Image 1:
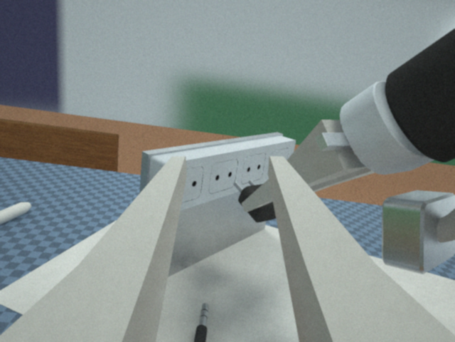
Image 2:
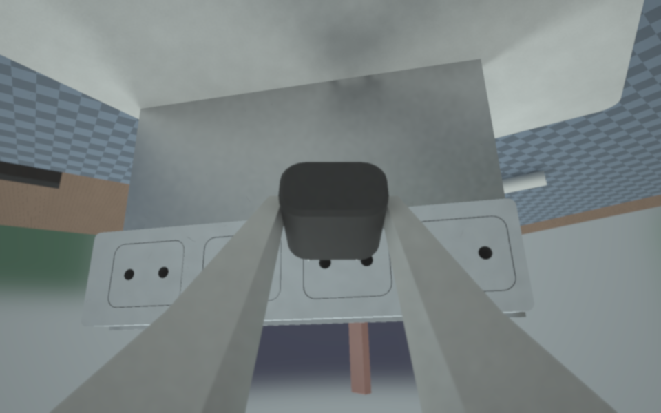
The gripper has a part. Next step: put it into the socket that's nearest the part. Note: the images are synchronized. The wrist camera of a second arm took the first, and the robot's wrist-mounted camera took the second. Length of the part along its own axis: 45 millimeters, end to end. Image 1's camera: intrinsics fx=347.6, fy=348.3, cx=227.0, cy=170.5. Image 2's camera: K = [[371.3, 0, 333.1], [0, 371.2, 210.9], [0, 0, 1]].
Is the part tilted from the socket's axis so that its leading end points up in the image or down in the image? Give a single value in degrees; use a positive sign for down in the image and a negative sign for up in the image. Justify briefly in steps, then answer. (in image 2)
Leading end at (333, 256)
30 mm back along its center line: (333, 213)
If it were straight, that would be at (315, 239)
The difference has a component of 27.3 px up in the image
At about 3.02 px/mm, that's 27.3 / 3.02 = 9.0 mm
Its back end leans asin(9.0 / 30) = 17° that way, so its leading end points down in the image
Answer: 17
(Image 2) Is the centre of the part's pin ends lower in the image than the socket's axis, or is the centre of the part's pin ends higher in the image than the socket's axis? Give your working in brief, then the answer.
Leading end at (333, 256), socket at (345, 261)
Gap along the axis ≈ 22.7 mm
Pushed straight in, it lands at (343, 264)
Its miss has a component of 3.4 px down in the image
Scale that way ≈ 2.22 px/mm
Offset = 3.4 / 2.22 = 1.5 mm
Answer: Lower
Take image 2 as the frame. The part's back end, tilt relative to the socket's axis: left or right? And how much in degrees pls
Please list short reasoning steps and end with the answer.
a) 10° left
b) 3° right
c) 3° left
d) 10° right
Leading end at (333, 256)
30 mm back along its center line: (333, 213)
If it were straight, that would be at (315, 239)
The difference has a component of 16.6 px right
At about 3.05 px/mm, that's 16.6 / 3.05 = 5.4 mm
Its back end leans asin(5.4 / 30) = 10° that way, so its leading end points left
Answer: d
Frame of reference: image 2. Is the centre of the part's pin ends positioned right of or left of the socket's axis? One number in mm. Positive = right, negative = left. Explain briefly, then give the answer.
Leading end at (333, 256), socket at (345, 261)
Gap along the axis ≈ 22.7 mm
Pushed straight in, it lands at (343, 264)
Its miss has a component of 2.5 px left
Scale that way ≈ 2.2 px/mm
Offset = 2.5 / 2.2 = 1.1 mm
Answer: -1.1
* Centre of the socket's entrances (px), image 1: (223, 176)
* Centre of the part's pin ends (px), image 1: (242, 182)
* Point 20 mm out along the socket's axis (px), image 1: (239, 182)
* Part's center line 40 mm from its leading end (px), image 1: (267, 209)
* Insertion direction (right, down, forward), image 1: [-0.75, -0.31, 0.59]
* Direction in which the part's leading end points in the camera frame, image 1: [-0.54, -0.60, 0.60]
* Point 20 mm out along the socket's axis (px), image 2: (337, 253)
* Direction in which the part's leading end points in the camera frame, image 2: [0.00, 0.57, 0.82]
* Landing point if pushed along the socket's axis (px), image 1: (224, 174)
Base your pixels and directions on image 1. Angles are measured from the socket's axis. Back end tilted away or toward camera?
toward
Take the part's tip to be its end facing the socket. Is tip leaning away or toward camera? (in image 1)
away
